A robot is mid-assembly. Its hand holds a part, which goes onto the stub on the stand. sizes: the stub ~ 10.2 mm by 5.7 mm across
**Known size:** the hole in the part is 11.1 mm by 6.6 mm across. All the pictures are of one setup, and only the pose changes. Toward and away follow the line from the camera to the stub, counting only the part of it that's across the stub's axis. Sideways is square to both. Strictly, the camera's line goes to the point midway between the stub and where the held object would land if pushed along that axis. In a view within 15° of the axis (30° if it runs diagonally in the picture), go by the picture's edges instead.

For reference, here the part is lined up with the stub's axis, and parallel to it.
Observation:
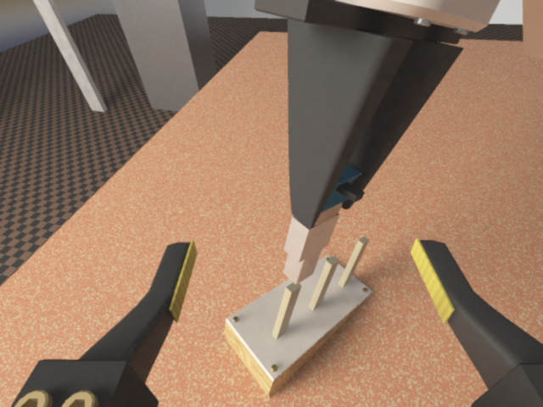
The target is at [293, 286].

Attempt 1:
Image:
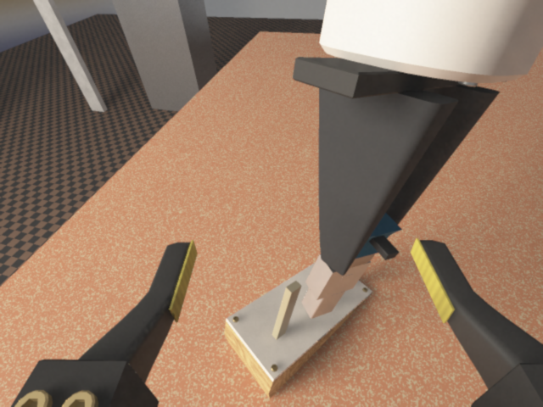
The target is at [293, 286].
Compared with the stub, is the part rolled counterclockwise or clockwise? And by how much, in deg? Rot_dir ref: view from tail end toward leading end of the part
clockwise, 15 deg
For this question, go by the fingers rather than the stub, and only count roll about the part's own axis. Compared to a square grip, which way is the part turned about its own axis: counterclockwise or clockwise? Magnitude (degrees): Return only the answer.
clockwise, 15 deg
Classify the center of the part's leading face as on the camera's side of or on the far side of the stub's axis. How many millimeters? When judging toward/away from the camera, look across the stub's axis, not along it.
camera's side, 9.2 mm
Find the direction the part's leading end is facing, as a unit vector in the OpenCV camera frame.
[-0.23, 0.76, 0.61]

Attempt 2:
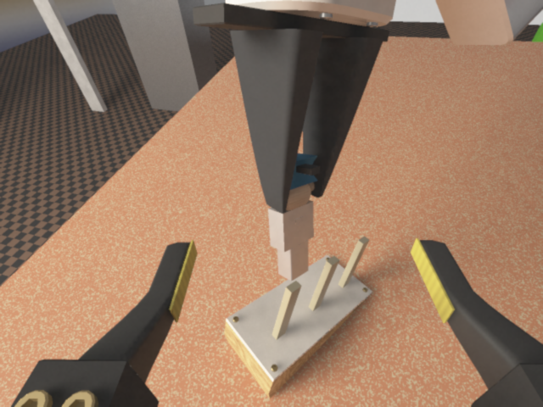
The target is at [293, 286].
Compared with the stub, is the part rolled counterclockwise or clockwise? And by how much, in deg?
0 deg
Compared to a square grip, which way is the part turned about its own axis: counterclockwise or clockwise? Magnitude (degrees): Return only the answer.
0 deg
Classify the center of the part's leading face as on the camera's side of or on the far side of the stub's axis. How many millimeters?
far side, 2.6 mm
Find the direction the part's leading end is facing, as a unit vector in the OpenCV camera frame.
[0.06, 0.94, 0.35]

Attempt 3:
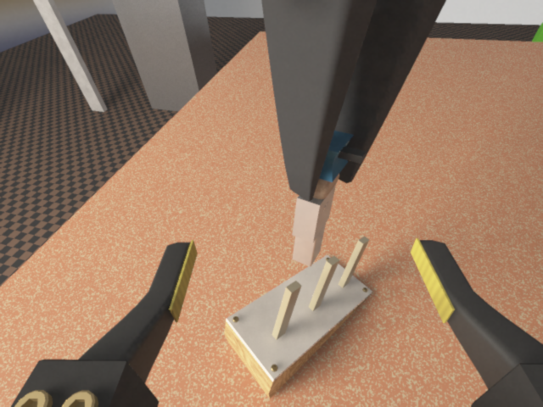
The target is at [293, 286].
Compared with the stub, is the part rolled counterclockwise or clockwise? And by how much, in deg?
counterclockwise, 20 deg
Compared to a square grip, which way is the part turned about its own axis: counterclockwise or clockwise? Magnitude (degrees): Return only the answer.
counterclockwise, 22 deg
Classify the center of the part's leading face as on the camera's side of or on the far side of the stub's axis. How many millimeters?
far side, 2.8 mm
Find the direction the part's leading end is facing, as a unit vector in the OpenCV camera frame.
[-0.06, 0.83, 0.56]

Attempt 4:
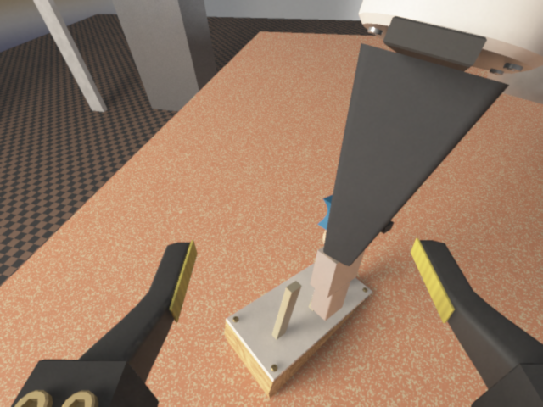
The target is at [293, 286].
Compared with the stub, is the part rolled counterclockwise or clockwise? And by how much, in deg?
clockwise, 1 deg
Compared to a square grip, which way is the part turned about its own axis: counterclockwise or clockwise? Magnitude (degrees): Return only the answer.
clockwise, 20 deg
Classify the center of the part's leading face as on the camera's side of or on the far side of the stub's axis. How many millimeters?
camera's side, 10.7 mm
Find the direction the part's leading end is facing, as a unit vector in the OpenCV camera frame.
[-0.09, 0.85, 0.52]
